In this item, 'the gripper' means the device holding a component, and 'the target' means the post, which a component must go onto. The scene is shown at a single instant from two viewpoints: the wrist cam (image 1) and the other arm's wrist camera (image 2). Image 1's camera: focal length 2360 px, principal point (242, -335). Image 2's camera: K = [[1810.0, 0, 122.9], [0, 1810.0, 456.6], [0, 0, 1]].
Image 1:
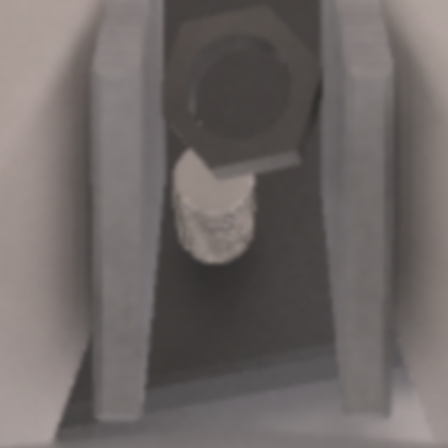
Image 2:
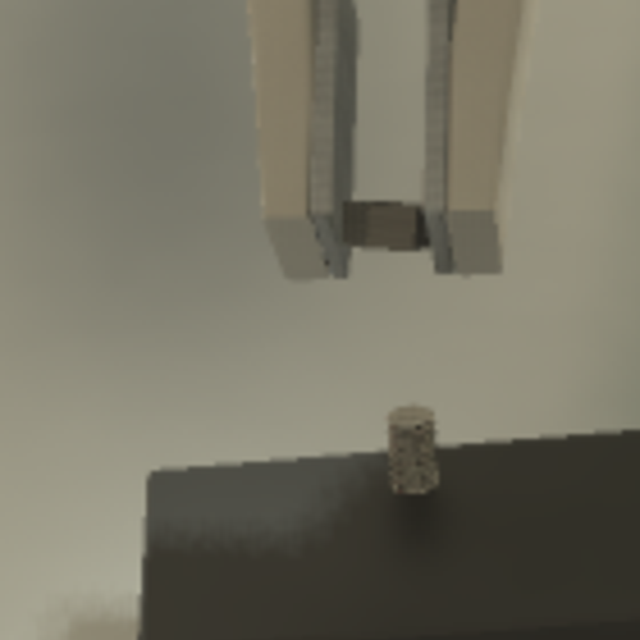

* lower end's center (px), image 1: (246, 100)
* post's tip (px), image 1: (213, 176)
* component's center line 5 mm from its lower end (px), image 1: (238, 86)
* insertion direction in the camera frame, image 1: [0.00, 0.59, 0.81]
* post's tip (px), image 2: (410, 414)
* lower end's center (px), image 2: (385, 246)
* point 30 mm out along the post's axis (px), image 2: (399, 179)
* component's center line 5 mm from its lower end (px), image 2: (389, 204)
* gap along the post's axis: 20.5 mm
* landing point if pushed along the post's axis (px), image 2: (393, 402)
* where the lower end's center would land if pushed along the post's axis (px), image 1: (246, 224)
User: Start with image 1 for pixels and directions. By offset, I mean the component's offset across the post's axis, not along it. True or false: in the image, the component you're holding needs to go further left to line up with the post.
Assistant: True
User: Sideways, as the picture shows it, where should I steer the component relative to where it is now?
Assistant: Further left
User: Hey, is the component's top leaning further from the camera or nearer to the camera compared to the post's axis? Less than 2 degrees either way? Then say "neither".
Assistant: nearer
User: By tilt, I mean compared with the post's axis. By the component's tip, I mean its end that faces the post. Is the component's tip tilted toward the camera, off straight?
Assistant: No.
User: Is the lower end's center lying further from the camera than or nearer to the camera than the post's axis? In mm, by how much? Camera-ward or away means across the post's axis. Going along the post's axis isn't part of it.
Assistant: 3.8 mm nearer
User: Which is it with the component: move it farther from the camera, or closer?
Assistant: Move it farther from the camera, 3.8 mm.
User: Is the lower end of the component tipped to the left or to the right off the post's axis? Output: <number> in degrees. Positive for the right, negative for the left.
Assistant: +6
